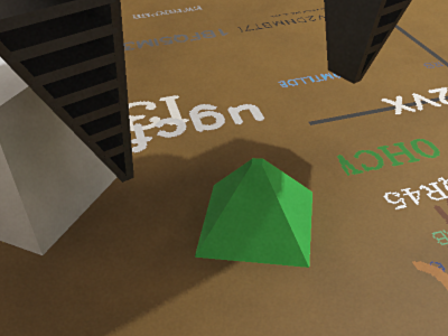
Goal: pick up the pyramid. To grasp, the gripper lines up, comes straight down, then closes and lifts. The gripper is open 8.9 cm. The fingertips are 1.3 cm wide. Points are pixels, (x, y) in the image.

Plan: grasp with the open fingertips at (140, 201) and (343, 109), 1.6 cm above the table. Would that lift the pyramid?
No.
